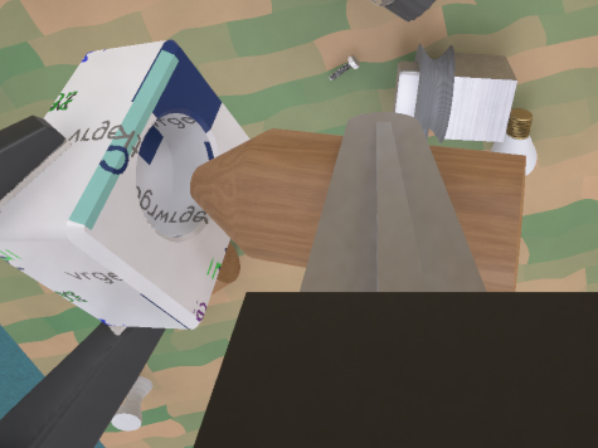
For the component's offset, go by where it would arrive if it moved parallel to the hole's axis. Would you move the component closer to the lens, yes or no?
No

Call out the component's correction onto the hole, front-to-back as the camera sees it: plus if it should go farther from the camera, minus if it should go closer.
+6 mm

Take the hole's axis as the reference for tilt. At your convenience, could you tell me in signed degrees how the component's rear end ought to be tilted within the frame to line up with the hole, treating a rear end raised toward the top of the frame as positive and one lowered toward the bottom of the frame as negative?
+10°

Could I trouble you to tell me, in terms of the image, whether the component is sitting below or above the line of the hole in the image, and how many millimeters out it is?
Below, 2 mm

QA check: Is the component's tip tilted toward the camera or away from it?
The tip is tilted 5° toward the camera.

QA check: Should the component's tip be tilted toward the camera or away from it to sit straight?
The tip should be tilted 5° away from the camera.
